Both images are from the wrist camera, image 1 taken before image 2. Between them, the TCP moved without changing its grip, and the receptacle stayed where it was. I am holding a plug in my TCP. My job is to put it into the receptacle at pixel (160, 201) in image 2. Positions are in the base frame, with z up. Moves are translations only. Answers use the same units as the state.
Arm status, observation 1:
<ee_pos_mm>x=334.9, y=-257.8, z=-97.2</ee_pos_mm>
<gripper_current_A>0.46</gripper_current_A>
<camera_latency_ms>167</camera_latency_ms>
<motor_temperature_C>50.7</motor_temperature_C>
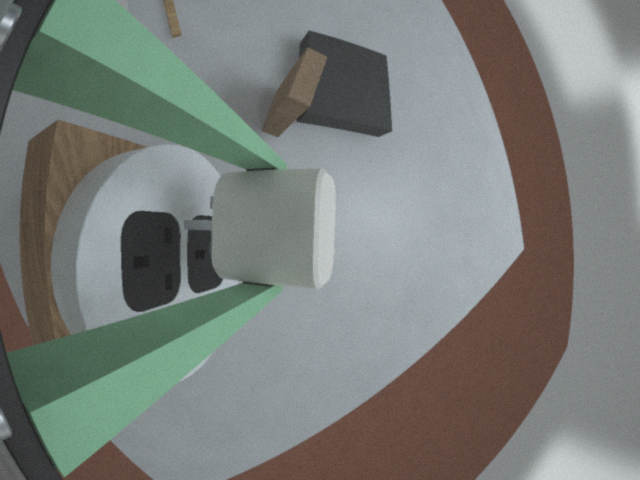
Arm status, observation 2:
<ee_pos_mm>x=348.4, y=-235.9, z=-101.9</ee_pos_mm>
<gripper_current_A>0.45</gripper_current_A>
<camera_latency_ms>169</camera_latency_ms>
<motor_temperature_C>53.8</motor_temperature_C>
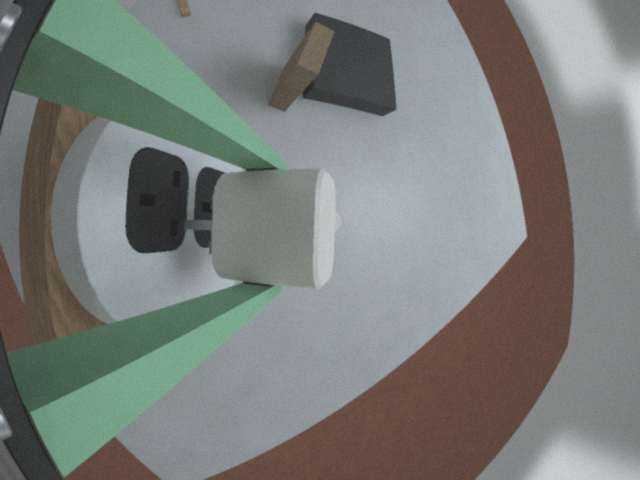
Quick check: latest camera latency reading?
169 ms
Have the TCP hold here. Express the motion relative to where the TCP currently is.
x=0.0, y=0.0, z=0.0
